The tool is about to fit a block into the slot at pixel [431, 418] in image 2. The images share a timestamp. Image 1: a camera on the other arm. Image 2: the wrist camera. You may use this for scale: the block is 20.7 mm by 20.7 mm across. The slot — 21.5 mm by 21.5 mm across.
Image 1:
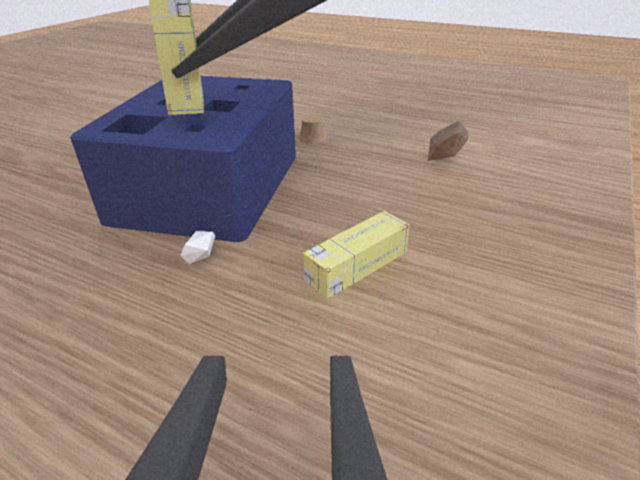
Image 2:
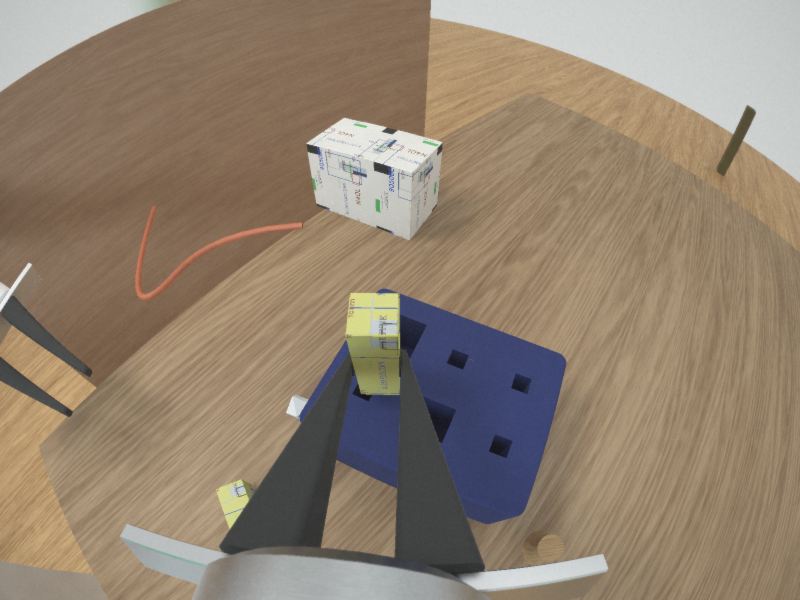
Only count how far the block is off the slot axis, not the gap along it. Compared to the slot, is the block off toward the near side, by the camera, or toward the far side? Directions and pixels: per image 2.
Toward the far side, 19.0 mm.
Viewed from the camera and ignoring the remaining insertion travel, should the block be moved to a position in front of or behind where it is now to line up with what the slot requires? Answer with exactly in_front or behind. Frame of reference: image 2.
in_front
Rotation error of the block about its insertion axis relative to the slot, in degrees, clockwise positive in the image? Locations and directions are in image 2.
-24
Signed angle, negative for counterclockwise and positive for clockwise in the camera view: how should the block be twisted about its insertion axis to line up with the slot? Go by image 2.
24°
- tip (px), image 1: x=186, y=108
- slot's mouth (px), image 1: x=220, y=105
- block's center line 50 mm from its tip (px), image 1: x=173, y=21
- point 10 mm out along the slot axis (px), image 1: x=218, y=91
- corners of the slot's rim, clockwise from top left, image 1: x=200, y=110, x=212, y=99, x=240, y=101, x=229, y=112
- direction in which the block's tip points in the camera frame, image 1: [-0.02, 0.81, 0.59]
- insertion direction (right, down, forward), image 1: [0.02, 0.81, 0.58]
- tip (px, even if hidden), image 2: x=381, y=377
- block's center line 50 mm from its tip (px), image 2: x=375, y=332
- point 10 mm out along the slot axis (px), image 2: x=433, y=412
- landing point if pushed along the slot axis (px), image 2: x=381, y=384
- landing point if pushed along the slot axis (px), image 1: x=189, y=123
